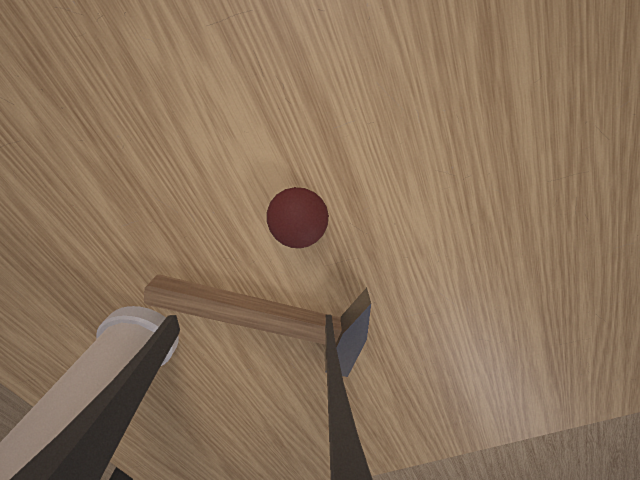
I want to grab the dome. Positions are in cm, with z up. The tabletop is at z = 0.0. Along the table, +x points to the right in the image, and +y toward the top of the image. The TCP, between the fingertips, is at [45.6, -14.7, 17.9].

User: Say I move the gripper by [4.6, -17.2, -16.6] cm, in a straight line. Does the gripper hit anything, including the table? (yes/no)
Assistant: yes
